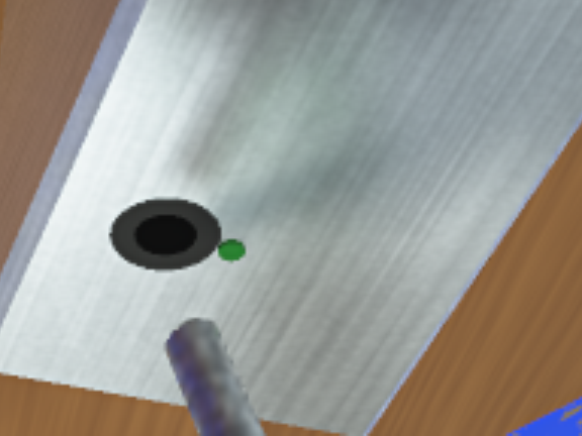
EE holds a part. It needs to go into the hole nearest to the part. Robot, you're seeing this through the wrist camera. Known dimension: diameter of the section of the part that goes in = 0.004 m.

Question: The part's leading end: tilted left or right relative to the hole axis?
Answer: Left
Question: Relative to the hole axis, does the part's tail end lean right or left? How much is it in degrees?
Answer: 20° right
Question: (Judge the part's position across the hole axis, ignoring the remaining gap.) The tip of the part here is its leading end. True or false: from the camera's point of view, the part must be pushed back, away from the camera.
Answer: False
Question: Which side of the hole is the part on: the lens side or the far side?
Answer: the far side
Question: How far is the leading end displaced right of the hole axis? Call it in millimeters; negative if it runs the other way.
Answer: 1.6
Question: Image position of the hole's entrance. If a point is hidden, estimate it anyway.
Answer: (165, 234)
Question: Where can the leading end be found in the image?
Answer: (188, 331)
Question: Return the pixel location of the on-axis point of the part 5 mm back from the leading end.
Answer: (214, 392)
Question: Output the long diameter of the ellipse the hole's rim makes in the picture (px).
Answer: 63
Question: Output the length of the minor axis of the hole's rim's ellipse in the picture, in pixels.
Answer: 41
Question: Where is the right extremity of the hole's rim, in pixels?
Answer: (197, 234)
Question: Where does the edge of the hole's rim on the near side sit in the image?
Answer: (165, 214)
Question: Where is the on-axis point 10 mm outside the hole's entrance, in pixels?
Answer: (165, 355)
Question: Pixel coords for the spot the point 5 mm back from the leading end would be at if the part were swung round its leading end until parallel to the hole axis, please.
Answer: (189, 396)
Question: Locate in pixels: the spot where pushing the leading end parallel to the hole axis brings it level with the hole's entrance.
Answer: (187, 246)
